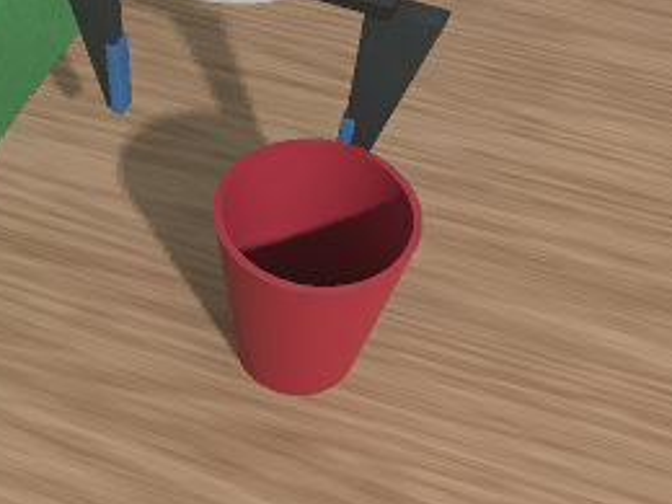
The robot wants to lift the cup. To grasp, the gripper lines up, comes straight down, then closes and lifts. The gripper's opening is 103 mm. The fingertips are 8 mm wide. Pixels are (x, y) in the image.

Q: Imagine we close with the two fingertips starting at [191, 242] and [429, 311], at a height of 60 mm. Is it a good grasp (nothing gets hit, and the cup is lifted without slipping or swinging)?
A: Yes
